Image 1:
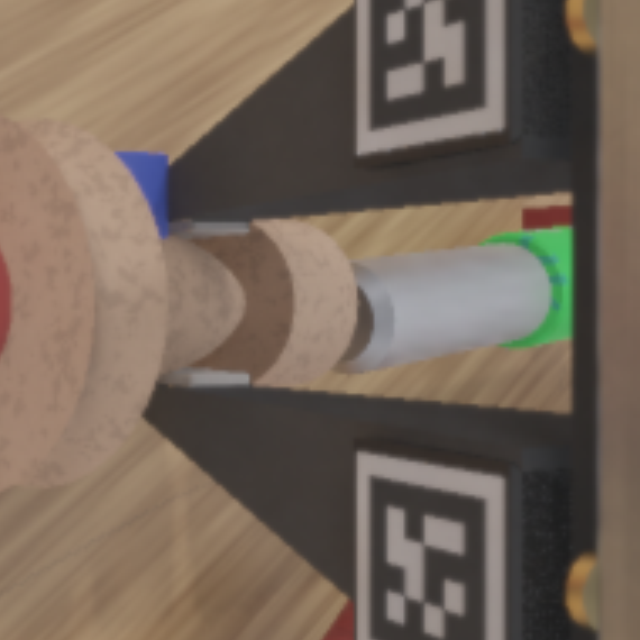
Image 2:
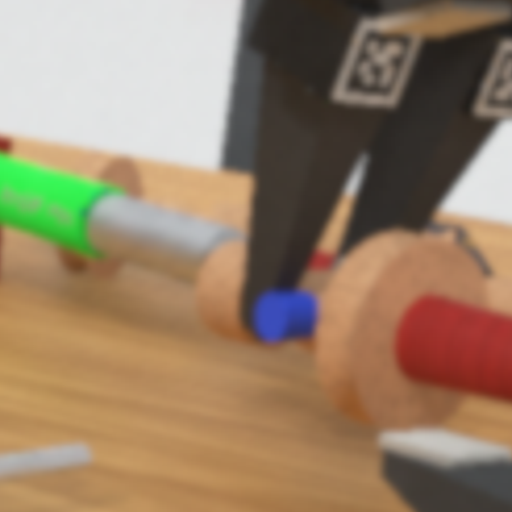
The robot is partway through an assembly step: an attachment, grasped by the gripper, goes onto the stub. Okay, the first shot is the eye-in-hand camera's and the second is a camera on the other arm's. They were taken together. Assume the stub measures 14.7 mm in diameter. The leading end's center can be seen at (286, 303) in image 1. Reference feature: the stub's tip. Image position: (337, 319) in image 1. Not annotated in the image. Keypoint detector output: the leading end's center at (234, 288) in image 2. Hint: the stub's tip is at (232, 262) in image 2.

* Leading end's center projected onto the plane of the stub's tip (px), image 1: (306, 300)
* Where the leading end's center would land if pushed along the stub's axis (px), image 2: (221, 284)
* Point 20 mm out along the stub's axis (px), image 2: (298, 283)

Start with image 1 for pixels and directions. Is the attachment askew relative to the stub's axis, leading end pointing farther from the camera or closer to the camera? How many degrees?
5° farther

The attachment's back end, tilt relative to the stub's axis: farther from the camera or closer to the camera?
Closer
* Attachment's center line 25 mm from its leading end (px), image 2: (312, 309)
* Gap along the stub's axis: 4.0 mm

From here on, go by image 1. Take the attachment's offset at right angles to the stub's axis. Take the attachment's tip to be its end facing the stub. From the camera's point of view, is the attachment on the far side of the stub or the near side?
The far side

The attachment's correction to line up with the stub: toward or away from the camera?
Toward

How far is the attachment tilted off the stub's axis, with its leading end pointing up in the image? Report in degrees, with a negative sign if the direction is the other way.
-5

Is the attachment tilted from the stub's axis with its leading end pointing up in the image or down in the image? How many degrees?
5° down

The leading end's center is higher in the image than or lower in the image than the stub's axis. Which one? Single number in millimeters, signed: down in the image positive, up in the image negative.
-3.0

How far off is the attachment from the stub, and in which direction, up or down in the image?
3.0 mm up
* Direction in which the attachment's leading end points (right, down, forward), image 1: [0.70, 0.00, 0.72]
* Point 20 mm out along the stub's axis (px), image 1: (234, 336)

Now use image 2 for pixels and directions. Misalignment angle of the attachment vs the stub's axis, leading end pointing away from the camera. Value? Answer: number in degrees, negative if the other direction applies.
+6

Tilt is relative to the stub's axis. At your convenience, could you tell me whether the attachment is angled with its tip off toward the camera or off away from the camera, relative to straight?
Away
